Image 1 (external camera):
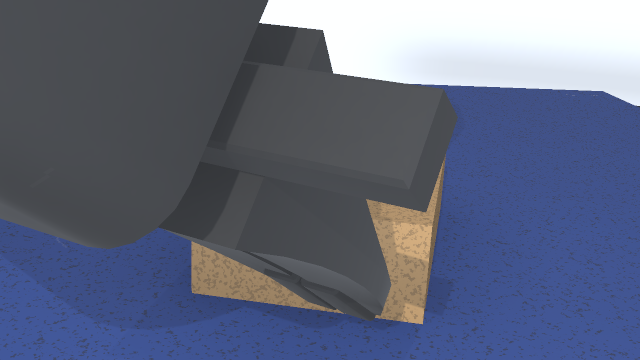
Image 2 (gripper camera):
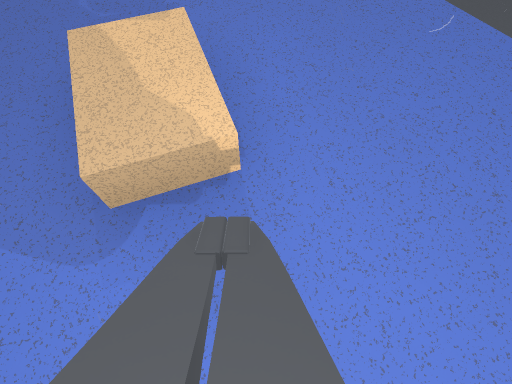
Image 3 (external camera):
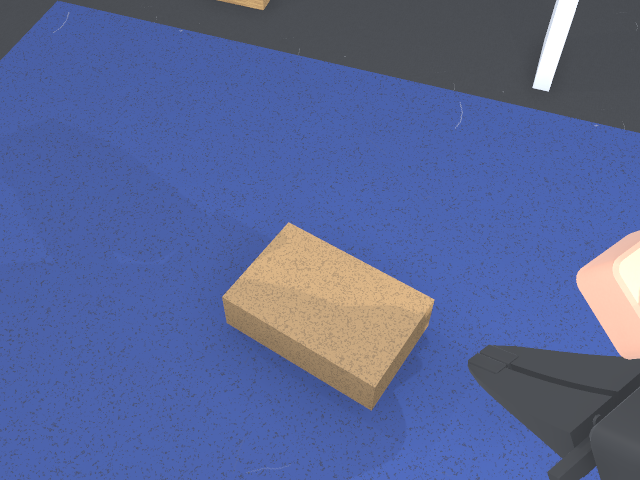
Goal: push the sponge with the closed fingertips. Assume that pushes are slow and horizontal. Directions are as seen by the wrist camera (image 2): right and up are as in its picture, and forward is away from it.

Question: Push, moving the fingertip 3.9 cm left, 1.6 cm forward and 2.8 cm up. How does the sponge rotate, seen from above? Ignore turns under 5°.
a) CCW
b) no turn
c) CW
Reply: c
